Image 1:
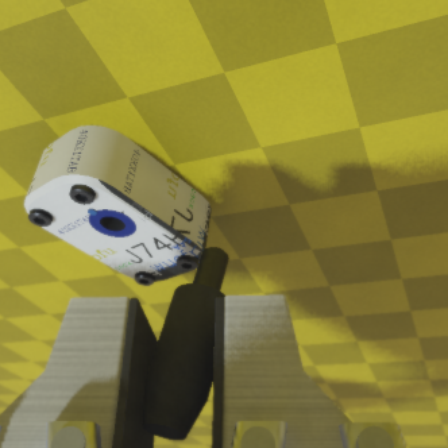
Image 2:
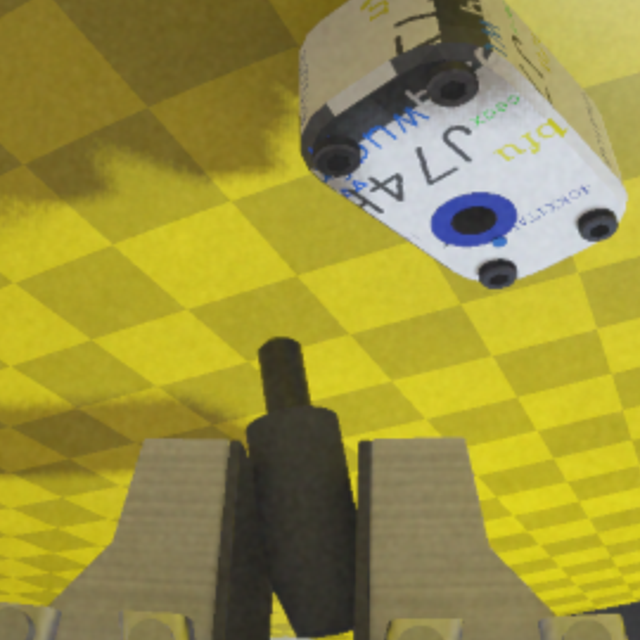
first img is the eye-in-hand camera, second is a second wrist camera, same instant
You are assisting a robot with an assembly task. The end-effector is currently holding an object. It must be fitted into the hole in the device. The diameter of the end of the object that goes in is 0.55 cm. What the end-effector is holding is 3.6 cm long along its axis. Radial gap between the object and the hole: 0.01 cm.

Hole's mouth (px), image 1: [112, 223]
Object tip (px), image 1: [216, 252]
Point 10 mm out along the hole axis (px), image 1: [102, 261]
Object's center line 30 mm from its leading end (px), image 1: [174, 397]
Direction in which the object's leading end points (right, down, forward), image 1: [0.22, -0.77, 0.60]
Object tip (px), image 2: [278, 343]
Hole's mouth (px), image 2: [474, 220]
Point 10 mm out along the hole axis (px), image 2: [485, 288]
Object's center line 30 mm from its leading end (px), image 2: [319, 582]
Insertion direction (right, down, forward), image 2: [-0.07, -0.86, 0.51]
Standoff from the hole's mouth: 10.6 mm
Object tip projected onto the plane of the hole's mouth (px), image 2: [277, 272]
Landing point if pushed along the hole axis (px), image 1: [222, 209]
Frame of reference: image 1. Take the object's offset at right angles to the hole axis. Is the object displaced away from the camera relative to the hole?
No
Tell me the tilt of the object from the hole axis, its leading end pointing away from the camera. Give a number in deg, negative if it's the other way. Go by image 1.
1
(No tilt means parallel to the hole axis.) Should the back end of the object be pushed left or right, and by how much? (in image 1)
Right, 8°
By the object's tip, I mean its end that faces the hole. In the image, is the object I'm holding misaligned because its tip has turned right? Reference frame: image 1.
Yes
